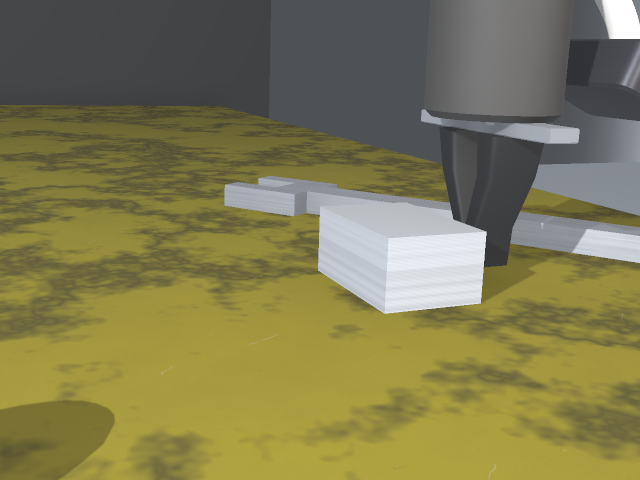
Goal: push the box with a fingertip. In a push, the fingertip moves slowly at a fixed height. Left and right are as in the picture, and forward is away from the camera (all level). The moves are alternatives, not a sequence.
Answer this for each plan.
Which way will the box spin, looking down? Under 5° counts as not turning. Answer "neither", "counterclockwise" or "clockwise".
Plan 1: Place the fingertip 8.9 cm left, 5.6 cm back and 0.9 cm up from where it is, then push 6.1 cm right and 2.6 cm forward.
counterclockwise
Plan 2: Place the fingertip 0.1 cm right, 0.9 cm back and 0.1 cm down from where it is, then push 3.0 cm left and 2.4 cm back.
clockwise
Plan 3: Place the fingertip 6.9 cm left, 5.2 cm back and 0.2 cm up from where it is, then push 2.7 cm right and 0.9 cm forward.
counterclockwise
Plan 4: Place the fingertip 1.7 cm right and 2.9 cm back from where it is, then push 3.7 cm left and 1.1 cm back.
clockwise
